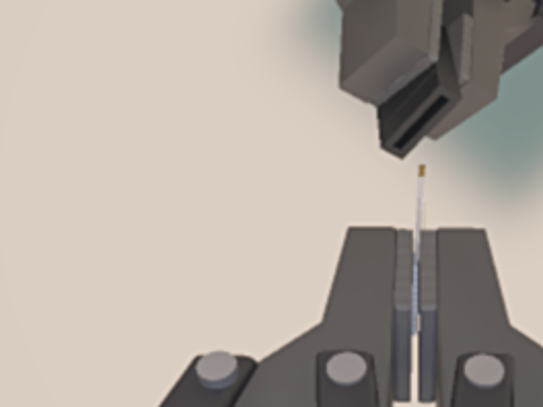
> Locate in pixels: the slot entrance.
[420, 124]
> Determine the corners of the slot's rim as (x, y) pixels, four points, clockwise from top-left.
[441, 95], [449, 100], [400, 151], [392, 146]
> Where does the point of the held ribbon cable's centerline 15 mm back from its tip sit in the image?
[418, 251]
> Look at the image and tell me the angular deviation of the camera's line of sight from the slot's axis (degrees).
40
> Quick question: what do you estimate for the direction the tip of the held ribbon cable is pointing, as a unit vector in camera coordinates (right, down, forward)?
[0.06, -0.57, 0.82]
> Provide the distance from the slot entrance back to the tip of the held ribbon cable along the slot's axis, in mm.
17.9
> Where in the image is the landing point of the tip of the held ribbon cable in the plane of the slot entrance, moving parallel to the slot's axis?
[412, 132]
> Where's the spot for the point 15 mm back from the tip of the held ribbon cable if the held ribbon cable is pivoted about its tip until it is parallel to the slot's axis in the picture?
[431, 262]
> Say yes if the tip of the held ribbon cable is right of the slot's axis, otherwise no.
no
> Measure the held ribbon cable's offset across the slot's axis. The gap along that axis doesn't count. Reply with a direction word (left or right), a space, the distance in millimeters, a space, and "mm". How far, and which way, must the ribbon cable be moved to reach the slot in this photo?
right 1.8 mm
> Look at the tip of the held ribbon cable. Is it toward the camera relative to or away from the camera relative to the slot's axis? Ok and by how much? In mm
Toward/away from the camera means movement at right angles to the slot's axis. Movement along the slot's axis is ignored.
1.6 mm away
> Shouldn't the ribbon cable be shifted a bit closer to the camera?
Yes
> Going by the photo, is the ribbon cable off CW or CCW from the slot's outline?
It's off 38° CCW.
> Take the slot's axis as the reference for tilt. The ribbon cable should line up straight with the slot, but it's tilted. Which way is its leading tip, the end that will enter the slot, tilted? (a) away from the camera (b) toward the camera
a
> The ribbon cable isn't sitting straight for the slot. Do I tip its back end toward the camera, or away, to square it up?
Away
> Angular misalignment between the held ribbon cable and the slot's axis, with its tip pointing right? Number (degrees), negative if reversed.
7
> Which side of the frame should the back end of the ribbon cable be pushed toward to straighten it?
Right
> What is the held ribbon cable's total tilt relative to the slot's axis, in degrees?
13
